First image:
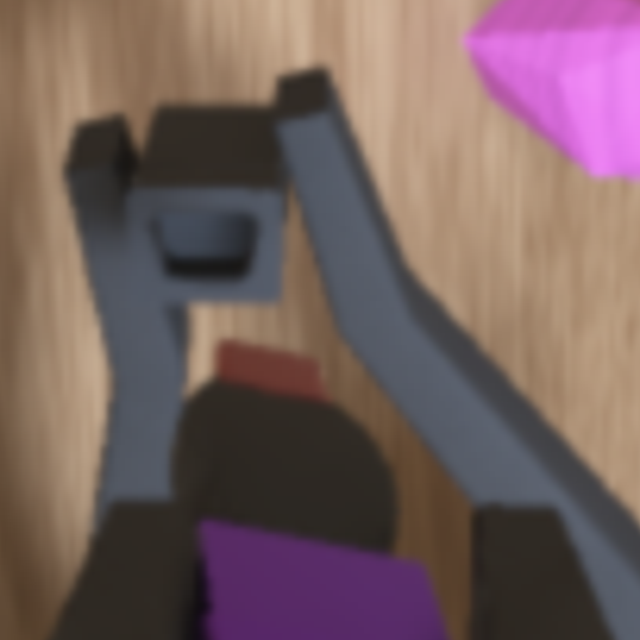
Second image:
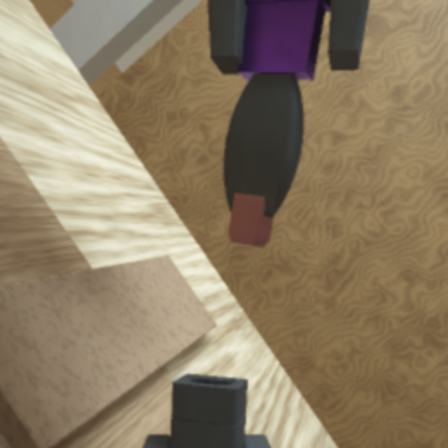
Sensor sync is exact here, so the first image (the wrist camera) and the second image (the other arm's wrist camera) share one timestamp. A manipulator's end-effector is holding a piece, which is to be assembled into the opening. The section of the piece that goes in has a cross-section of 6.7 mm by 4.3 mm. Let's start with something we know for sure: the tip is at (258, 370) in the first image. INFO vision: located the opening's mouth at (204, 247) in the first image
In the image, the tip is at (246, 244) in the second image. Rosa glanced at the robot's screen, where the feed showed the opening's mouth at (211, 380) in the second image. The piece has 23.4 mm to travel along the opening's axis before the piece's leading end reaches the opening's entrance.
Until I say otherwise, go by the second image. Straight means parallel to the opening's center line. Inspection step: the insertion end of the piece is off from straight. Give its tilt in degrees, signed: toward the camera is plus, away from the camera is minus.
-1.5°
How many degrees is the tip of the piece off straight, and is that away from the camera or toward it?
1.5°, away from the camera
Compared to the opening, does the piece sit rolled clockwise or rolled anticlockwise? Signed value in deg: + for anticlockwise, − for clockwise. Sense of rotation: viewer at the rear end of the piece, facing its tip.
-14.8
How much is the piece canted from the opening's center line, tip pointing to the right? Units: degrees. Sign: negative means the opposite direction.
-6.9
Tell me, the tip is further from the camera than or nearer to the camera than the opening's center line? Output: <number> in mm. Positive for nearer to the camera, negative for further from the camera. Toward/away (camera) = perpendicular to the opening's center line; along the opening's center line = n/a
1.1
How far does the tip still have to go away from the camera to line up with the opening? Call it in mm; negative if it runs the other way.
1.1
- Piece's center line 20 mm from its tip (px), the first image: (289, 511)
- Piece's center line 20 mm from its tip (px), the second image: (266, 122)
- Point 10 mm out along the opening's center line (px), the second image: (213, 322)
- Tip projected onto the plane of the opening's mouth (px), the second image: (239, 383)
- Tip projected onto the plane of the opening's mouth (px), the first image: (270, 247)
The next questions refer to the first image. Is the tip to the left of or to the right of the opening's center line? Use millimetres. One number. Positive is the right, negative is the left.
4.9
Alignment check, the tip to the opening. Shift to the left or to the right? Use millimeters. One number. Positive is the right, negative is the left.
-4.9
